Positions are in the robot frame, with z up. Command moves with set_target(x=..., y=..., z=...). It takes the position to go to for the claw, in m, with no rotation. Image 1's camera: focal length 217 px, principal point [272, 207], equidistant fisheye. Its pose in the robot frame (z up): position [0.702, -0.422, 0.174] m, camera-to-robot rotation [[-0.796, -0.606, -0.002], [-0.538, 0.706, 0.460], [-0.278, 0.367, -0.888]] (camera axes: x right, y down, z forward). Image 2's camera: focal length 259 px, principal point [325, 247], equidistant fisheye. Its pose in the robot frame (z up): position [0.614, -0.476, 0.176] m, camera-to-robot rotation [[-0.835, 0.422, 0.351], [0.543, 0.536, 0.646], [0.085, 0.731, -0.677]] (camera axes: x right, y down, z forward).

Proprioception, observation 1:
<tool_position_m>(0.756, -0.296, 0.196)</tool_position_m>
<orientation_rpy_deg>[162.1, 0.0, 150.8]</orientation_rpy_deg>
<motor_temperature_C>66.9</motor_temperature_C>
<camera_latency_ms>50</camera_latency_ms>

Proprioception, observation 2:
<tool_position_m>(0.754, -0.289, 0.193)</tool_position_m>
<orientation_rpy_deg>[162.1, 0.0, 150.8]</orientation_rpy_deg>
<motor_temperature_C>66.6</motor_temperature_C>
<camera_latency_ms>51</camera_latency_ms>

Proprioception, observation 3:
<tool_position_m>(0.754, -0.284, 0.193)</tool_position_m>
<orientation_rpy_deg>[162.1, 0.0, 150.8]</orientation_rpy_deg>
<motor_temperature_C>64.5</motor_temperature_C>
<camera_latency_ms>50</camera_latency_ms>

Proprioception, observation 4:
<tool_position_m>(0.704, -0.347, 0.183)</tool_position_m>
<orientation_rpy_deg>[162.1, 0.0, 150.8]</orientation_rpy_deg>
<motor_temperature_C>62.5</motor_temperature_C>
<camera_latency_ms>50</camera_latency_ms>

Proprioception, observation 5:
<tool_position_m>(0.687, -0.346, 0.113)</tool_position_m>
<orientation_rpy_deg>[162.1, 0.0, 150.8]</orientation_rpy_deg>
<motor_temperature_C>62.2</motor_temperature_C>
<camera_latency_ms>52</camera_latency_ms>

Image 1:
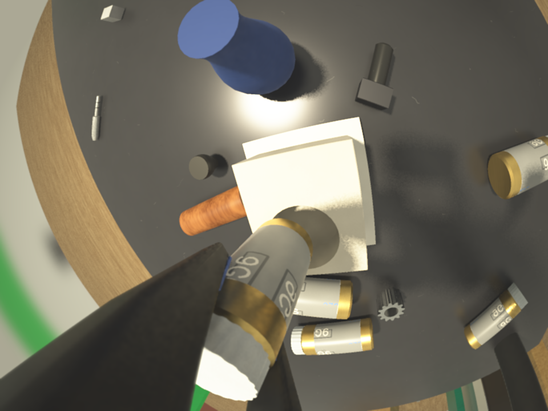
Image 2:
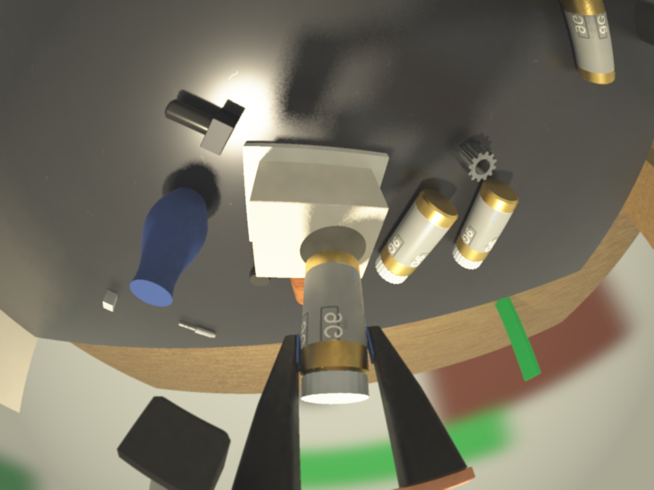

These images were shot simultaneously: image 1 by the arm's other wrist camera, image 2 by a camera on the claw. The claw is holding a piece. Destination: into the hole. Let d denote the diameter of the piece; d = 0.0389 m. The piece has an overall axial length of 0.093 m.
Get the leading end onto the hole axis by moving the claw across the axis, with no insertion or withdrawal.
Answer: set_target(x=0.680, y=-0.356, z=0.113)
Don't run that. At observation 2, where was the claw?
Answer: (0.754, -0.289, 0.193)
